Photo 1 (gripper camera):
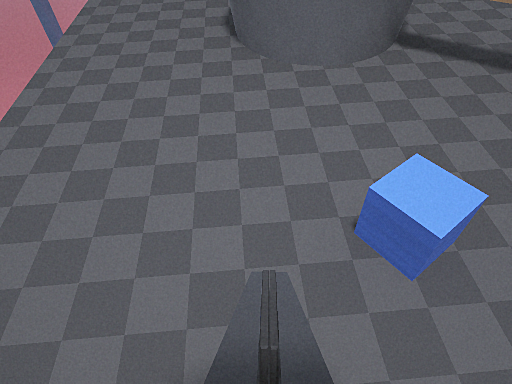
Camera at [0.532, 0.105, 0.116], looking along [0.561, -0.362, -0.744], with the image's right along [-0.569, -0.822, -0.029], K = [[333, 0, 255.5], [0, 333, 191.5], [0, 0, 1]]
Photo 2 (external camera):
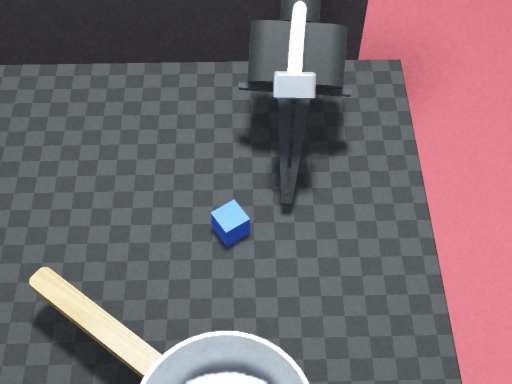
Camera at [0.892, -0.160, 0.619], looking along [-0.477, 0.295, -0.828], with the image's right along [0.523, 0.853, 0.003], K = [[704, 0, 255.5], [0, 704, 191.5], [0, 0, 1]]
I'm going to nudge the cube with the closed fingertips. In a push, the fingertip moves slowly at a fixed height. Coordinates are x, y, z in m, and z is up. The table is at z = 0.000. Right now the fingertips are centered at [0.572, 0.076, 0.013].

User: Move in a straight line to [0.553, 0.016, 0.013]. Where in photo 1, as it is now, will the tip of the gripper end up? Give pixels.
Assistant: [432, 236]

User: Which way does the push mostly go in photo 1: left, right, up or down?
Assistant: right

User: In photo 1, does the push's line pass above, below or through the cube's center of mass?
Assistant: Below it

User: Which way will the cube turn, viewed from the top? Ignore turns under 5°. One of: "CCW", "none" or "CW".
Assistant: CCW
